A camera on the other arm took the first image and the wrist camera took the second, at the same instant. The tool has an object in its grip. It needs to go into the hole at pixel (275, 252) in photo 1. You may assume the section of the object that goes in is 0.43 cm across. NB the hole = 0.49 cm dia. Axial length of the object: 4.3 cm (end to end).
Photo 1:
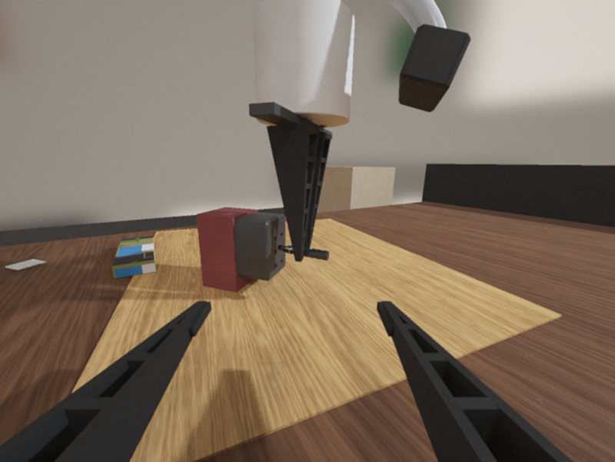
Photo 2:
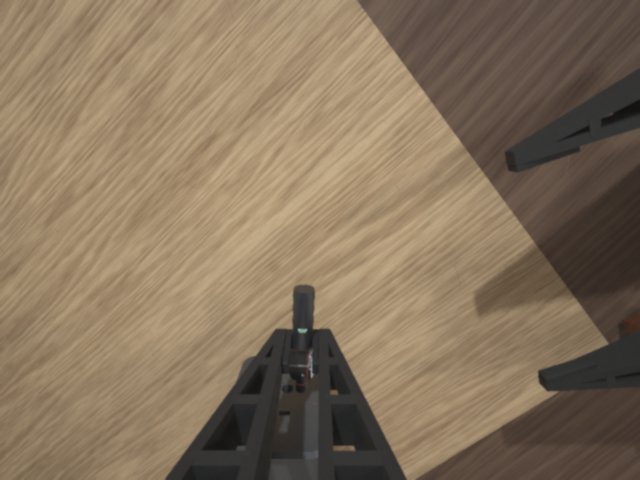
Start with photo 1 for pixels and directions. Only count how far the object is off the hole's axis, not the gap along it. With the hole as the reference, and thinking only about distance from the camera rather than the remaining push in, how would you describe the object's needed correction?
Further from the camera
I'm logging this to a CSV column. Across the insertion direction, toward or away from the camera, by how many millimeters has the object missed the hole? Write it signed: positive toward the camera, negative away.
8.1
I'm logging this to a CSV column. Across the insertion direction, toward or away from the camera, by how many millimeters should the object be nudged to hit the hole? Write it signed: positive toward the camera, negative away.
-8.1
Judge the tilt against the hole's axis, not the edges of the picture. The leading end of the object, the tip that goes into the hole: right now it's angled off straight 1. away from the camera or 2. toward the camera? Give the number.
1
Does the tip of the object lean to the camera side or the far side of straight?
It leans to the far side, by 2°.
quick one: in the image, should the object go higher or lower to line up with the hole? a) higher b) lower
b
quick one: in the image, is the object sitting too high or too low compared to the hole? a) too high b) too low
a
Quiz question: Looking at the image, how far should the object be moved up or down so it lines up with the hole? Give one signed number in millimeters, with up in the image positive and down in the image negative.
-4.5 mm
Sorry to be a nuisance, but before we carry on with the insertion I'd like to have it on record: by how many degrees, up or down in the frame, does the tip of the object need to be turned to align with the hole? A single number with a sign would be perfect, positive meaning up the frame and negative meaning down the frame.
-3°
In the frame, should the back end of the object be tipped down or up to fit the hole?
up
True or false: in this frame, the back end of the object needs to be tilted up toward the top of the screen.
True
